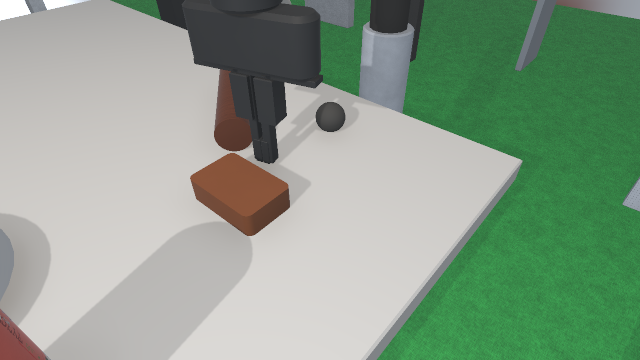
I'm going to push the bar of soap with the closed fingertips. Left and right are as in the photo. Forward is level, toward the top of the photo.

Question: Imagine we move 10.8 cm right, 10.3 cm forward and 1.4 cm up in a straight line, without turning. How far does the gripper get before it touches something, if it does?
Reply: About 6.9 cm
